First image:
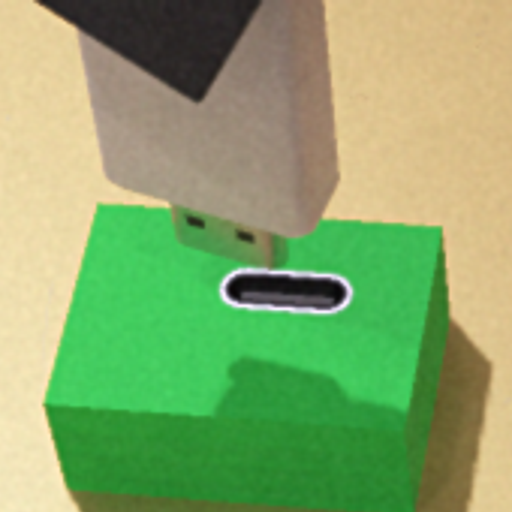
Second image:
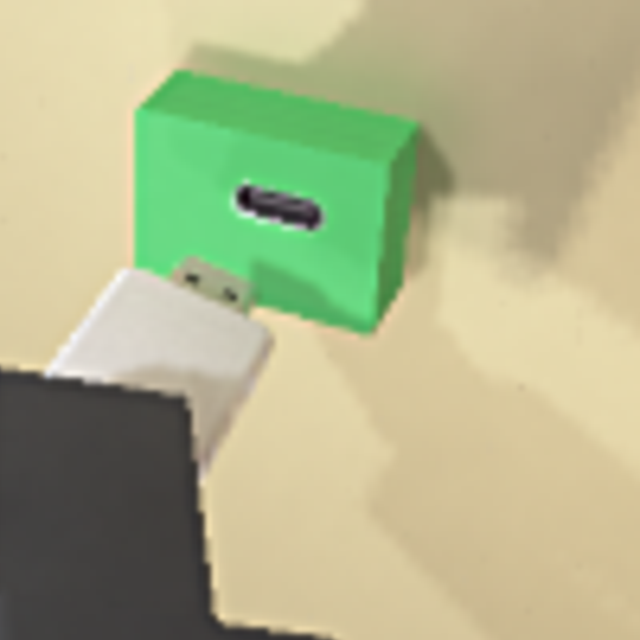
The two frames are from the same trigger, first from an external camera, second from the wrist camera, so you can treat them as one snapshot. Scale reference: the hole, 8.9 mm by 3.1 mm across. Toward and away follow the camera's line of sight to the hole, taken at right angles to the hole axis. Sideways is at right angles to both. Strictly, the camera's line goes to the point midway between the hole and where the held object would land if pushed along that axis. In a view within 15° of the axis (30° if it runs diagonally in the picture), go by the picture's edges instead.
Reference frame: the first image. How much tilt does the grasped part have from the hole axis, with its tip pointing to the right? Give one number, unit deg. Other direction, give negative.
-1

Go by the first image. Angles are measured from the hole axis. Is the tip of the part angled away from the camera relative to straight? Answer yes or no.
yes

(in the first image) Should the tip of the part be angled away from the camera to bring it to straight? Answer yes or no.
no

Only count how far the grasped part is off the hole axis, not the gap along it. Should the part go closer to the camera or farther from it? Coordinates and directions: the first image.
Farther

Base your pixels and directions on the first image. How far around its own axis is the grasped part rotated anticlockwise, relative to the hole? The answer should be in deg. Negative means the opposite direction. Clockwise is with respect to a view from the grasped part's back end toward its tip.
-13

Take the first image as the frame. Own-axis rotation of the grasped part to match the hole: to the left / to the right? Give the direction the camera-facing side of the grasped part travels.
right

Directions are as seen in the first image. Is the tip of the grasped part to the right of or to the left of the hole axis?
left

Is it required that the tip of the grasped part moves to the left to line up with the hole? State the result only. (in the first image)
no

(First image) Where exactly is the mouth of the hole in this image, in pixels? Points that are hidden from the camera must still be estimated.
(286, 291)

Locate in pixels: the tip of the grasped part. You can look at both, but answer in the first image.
(232, 246)

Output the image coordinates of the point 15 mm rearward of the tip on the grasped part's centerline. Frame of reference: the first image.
(211, 98)

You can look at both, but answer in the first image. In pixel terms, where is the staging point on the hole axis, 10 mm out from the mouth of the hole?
(270, 193)

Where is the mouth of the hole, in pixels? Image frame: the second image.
(278, 207)

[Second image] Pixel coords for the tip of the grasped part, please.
(220, 277)

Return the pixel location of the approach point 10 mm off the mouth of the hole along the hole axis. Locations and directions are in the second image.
(238, 257)

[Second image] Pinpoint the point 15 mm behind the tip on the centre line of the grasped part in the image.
(159, 372)

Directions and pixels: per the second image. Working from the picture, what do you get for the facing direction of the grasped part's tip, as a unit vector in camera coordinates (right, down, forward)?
[0.43, -0.48, 0.77]

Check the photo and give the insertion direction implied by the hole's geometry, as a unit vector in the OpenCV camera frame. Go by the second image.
[0.47, -0.42, 0.78]

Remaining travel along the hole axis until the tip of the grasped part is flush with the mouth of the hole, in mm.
8.5 mm

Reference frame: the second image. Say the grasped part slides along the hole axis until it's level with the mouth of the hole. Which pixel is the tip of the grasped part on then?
(255, 234)

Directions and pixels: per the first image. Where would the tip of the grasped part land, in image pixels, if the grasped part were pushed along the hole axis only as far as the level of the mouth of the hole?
(246, 328)
